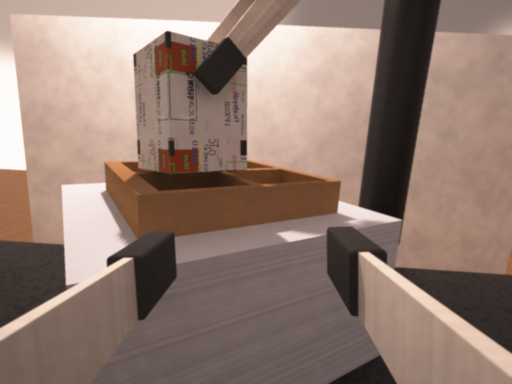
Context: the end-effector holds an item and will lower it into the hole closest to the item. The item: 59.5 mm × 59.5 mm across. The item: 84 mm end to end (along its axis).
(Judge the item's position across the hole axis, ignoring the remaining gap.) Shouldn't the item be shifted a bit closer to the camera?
Yes

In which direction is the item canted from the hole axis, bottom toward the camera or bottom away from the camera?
Toward

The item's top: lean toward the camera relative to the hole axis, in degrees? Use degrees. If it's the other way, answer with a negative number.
-5

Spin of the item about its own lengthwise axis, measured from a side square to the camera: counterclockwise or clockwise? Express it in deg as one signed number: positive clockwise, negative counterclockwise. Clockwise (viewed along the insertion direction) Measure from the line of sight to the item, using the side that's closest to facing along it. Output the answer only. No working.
-28

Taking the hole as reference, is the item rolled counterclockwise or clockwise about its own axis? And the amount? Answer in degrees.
Counterclockwise, 7°

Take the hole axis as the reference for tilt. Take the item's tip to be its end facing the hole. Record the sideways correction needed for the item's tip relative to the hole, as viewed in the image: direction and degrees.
Left, 2°

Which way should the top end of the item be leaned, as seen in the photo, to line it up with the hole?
Right

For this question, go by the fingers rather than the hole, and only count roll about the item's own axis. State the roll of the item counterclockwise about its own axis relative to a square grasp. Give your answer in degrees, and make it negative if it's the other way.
12

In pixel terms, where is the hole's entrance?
(191, 179)

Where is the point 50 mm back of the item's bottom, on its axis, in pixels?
(190, 101)

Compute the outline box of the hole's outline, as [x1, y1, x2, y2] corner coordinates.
[136, 171, 251, 190]

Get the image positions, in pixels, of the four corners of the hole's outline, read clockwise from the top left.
(136, 174), (213, 171), (251, 184), (158, 190)

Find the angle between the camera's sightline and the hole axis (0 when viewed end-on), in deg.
80°

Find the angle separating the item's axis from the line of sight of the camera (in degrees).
86°

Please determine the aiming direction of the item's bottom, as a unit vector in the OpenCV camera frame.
[-0.01, 0.99, 0.14]

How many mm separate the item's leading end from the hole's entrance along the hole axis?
3.6 mm

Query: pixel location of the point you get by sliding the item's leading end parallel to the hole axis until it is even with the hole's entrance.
(191, 174)

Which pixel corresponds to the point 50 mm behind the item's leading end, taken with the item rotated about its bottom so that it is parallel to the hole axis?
(192, 100)

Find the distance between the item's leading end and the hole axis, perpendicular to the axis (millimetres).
20.9 mm
